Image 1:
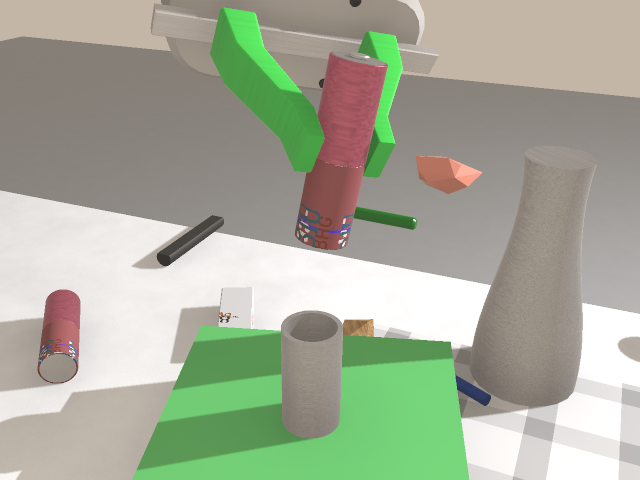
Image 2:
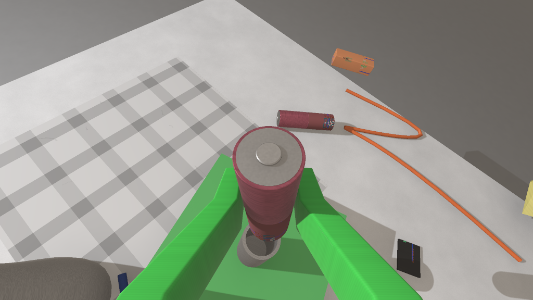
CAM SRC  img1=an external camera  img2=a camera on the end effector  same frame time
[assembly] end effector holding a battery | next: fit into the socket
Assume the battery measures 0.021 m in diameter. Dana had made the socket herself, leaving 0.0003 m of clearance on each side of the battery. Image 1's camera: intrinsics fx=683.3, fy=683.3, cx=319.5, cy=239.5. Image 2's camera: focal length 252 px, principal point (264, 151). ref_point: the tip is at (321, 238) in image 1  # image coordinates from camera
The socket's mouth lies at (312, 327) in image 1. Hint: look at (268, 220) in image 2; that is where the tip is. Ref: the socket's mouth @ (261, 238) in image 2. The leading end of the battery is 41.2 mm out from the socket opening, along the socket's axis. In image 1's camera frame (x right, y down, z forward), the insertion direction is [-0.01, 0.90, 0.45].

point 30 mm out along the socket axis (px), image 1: (312, 263)
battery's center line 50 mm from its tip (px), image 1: (347, 113)
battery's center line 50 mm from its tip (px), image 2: (268, 182)
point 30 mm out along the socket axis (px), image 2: (270, 228)
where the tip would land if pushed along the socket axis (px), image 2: (257, 236)
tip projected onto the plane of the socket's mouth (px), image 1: (319, 327)

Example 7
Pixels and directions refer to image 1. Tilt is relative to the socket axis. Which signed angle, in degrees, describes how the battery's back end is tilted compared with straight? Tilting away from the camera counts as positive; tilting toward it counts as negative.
+3°

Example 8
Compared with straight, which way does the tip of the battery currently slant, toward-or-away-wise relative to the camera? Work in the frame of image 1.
Toward the camera
